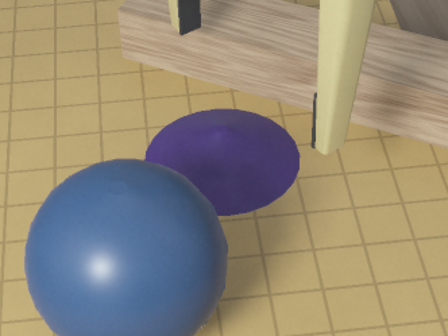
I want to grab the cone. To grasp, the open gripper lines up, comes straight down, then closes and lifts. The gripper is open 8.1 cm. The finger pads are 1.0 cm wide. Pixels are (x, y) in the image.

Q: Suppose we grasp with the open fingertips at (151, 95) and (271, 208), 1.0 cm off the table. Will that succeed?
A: No.
